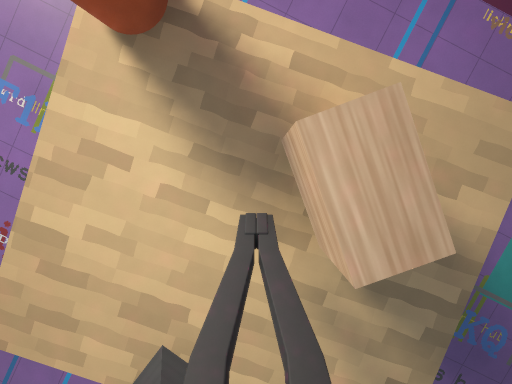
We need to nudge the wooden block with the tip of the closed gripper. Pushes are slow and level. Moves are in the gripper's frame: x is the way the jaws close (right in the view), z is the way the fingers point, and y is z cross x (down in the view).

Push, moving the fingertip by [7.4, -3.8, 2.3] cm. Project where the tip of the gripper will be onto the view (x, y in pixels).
[370, 152]

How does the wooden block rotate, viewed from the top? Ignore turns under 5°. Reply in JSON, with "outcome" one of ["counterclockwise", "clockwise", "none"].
{"outcome": "clockwise"}

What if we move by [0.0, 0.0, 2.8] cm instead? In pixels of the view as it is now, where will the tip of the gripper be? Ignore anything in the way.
[256, 196]

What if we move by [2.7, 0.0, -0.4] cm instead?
[298, 224]

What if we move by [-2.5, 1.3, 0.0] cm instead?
[219, 235]

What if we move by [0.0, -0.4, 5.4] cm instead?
[256, 173]
